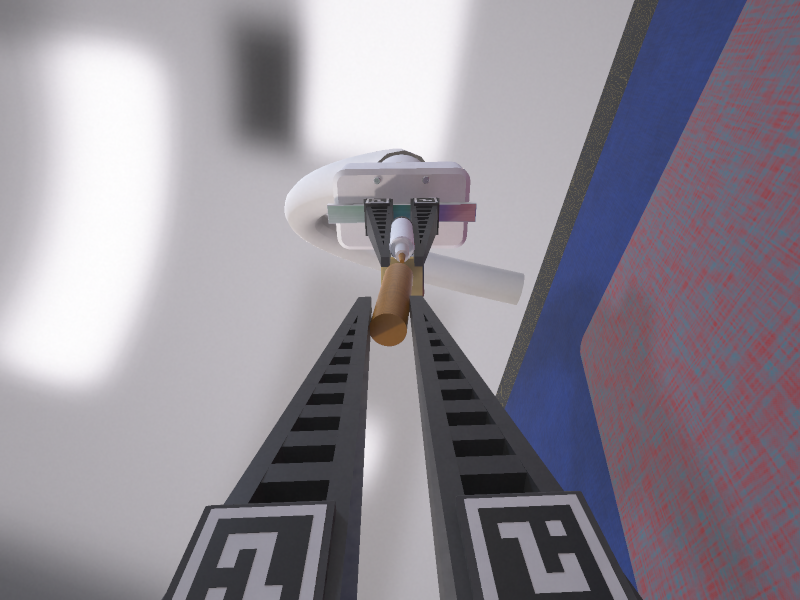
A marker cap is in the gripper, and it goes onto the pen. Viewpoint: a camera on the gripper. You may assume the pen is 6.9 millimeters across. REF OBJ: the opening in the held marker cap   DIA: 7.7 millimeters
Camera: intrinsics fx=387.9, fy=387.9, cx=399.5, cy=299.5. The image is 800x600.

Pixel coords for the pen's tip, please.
(402, 261)
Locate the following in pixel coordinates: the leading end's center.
(398, 276)
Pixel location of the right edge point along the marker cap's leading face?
(413, 276)
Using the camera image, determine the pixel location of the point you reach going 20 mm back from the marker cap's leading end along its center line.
(394, 298)
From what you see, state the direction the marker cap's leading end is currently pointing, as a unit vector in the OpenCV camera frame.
[0.08, -0.44, 0.90]
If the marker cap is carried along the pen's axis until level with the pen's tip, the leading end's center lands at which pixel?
(399, 254)
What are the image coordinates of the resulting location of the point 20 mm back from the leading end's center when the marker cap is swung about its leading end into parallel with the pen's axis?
(398, 298)
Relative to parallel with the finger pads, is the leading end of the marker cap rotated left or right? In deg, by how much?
6 deg right
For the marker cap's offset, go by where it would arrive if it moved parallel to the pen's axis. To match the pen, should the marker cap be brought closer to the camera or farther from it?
Farther
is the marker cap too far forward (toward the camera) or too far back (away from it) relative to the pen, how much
too far forward, 3.2 mm
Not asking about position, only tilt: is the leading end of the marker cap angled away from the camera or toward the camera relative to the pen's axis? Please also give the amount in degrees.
0 deg
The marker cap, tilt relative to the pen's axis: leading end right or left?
Right
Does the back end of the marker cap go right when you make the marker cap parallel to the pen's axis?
Yes
